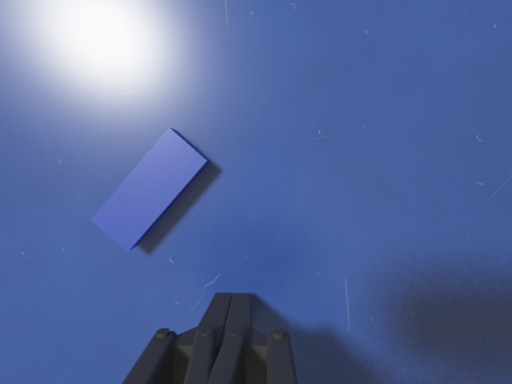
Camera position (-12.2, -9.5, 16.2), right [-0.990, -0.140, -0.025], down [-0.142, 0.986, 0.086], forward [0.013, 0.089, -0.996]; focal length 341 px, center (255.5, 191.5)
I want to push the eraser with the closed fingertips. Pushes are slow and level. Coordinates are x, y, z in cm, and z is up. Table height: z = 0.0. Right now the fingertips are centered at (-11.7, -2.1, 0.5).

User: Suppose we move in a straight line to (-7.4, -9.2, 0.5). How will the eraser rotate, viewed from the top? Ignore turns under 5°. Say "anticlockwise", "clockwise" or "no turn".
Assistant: anticlockwise

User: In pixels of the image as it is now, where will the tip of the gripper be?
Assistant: (160, 156)

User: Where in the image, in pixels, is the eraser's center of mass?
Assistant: (152, 189)

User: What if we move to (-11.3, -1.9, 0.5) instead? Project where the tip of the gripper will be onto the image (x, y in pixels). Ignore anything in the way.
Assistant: (223, 317)

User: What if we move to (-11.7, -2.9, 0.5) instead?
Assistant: (235, 298)
